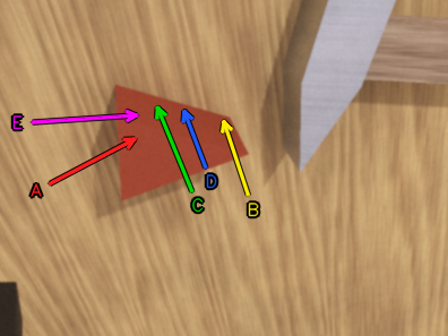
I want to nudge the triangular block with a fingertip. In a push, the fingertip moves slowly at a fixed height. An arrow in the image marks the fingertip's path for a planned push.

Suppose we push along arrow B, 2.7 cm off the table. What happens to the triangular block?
It slides, and turns counterclockwise by about 35° (seen from above).
